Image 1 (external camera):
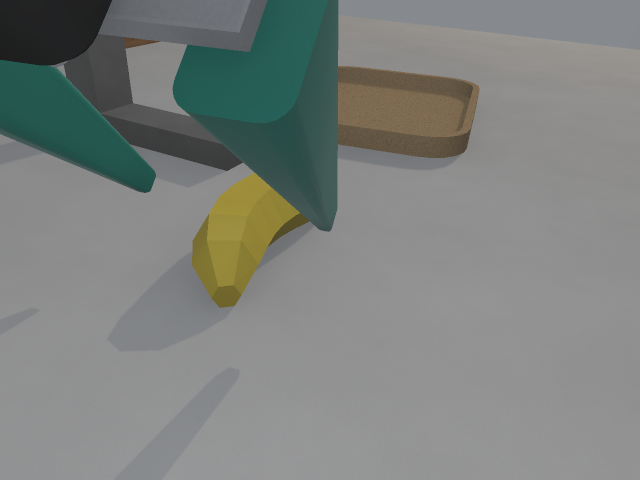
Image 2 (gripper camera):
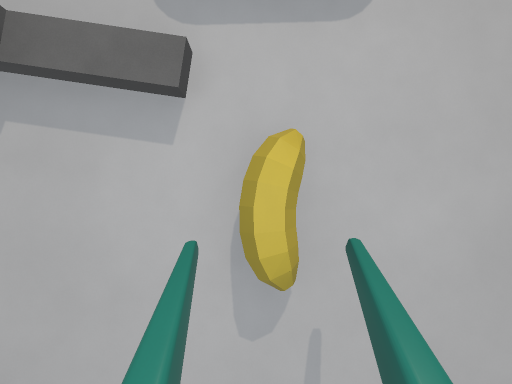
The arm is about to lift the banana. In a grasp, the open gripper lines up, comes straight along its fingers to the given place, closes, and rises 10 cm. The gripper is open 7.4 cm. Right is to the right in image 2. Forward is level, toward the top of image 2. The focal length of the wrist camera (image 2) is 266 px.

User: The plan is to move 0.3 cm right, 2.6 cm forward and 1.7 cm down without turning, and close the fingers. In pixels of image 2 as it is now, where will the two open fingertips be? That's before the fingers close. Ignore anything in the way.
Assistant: (209, 194) and (340, 192)

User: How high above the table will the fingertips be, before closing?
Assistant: 1.3 cm

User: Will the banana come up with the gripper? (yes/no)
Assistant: yes
